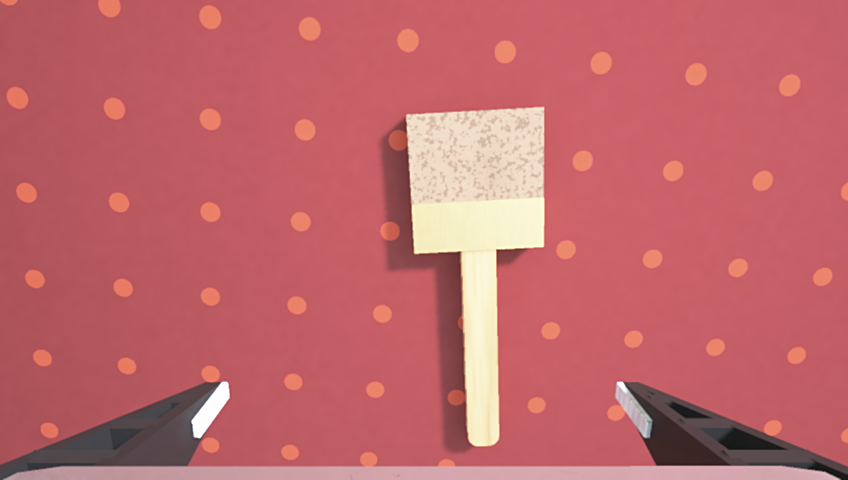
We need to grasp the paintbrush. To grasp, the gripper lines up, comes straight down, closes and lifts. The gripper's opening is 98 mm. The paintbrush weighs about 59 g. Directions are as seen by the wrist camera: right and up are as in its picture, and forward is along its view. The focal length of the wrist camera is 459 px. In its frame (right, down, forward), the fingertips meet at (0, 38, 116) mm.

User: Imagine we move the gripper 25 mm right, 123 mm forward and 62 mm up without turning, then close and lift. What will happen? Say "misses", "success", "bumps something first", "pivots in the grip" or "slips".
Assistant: success

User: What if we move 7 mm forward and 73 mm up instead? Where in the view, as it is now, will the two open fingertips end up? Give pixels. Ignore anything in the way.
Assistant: (239, 108) and (604, 109)
